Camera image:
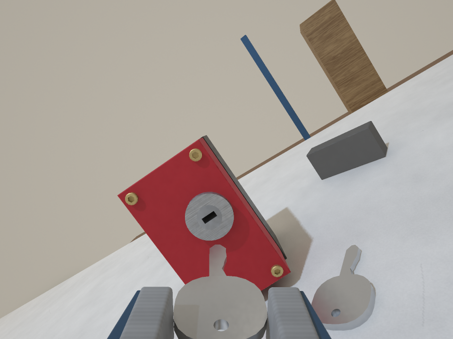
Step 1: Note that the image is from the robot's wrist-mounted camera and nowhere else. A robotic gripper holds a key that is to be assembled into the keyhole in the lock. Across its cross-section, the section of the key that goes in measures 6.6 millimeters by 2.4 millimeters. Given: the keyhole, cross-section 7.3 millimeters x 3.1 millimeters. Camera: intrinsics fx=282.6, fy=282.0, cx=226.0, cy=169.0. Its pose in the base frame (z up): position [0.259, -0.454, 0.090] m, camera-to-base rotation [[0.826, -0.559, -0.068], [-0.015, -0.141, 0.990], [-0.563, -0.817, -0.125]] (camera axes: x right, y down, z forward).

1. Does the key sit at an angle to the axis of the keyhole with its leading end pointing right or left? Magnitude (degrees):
Left, 3 degrees
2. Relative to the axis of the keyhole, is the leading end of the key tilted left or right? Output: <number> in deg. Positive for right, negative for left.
-3
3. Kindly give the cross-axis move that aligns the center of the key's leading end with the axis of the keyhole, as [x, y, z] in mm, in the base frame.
[-1.1, 0.0, 6.3]
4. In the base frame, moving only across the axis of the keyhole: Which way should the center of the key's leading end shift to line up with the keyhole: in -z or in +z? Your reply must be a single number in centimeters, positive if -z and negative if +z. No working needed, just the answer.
-0.63
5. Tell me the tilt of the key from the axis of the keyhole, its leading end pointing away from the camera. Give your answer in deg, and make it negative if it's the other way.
-6
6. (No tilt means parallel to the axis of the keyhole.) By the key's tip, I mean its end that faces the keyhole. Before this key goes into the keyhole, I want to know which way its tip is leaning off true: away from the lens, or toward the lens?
Toward the lens
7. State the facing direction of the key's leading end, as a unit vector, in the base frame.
[0.03, 0.99, 0.11]
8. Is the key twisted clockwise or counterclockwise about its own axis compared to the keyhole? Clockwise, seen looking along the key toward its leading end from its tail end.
Clockwise
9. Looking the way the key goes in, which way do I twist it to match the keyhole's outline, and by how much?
Counterclockwise, 35°
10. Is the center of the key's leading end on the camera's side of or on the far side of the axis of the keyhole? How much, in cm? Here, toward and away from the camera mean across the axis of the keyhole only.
Far side, 0.41 cm
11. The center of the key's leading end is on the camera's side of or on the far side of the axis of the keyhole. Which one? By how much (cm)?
Far side, 0.41 cm
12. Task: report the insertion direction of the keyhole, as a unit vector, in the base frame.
[0.00, 1.00, 0.00]
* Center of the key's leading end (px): (217, 247)
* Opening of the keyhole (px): (209, 217)
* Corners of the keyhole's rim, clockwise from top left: (201, 218), (213, 210), (217, 215), (205, 223)
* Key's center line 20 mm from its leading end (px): (218, 277)
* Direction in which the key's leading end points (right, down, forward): [-0.05, -0.25, 0.97]
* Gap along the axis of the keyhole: 2.53 cm
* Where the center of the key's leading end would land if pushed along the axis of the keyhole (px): (218, 226)
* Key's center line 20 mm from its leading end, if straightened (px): (216, 271)
